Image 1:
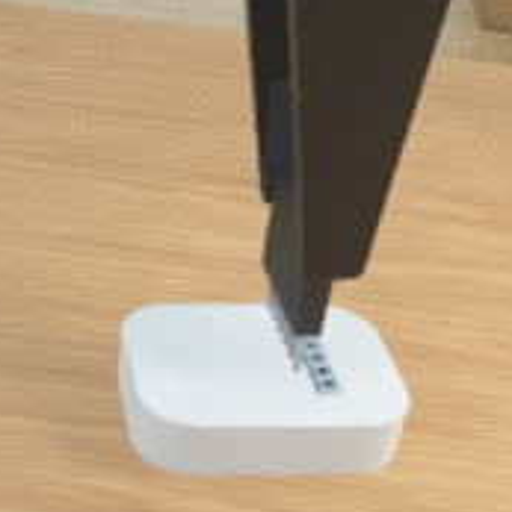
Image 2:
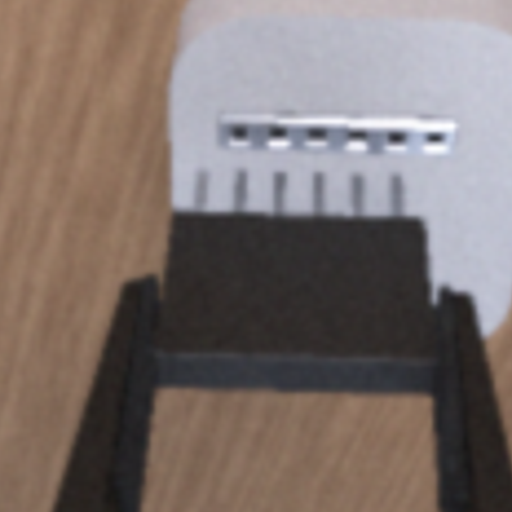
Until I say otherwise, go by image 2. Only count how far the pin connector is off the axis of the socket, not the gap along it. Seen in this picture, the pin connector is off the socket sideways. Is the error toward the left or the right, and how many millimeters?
Toward the left, 4.9 mm

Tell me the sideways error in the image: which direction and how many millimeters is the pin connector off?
Left, 4.9 mm

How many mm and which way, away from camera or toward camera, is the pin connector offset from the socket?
6.2 mm away from the camera.

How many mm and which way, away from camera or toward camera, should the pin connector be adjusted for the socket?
6.2 mm toward the camera.

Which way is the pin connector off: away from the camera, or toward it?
away
